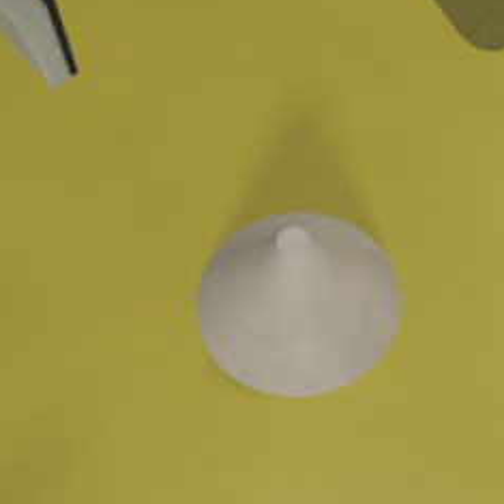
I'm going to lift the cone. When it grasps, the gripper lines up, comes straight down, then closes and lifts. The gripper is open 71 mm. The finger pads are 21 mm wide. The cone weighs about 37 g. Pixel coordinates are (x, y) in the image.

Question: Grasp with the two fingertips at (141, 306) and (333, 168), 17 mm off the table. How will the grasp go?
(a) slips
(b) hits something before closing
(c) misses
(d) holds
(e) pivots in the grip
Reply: a
